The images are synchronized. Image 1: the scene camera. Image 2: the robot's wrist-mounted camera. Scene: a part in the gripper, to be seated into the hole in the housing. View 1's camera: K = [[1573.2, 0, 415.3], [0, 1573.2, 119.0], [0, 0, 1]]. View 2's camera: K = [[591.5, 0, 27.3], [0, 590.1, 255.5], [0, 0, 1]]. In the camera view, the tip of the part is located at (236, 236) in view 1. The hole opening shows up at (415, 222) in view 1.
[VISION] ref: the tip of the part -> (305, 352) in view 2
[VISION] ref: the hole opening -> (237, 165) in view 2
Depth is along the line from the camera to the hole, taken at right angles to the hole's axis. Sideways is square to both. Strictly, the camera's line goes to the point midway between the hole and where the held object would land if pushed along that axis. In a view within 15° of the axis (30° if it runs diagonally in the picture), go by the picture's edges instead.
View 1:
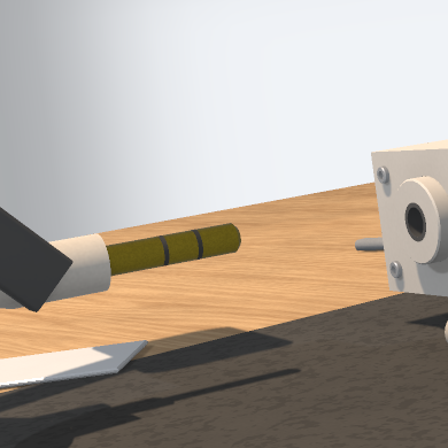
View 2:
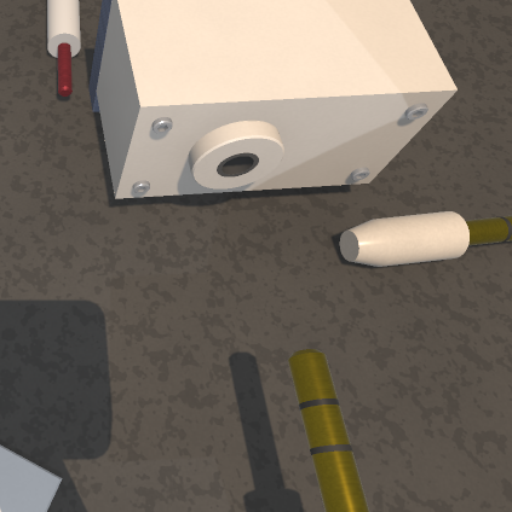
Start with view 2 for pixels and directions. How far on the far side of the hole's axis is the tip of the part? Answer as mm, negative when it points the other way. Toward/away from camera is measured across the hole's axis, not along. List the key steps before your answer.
View 2: tip at (305, 352), hole at (237, 165)
View 1: tip at (236, 236), hole at (415, 222)
Let g be the gap along the axis, d the offset away from view 2's camera, and s the offset to the right in view 2
s ≈ 2.0 mm
In view 2 it looks 35.9 mm out along the axis: 0.85 g + 0.52 d = 35.9
In view 1 it looks -4.2 mm across the axis (down is positive): 0.93 d - 0.36 s = -4.2
Solving: g = 44.5 mm, d = -3.7 mm
Answer: -3.7
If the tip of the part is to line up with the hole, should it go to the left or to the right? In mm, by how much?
2.0 mm left
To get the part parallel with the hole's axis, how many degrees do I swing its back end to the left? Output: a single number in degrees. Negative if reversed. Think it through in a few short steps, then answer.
Tip at (305, 352)
20 mm back along its center line: (335, 469)
If it were straight, that would be at (340, 469)
The difference has a component of 4.4 px to the left
At about 6.62 px/mm, that's 4.4 / 6.62 = 0.7 mm
Its back end leans asin(0.7 / 20) = 2° that way, so its tip points to the right
Answer: -2
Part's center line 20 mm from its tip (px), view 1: (147, 253)
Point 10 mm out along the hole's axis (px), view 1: (377, 229)
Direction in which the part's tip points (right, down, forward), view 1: [0.87, -0.14, 0.48]
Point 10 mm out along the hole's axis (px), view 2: (249, 203)
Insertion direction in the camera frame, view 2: [-0.08, -0.89, 0.45]
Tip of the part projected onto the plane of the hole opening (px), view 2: (244, 153)
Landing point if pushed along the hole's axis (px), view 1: (413, 203)
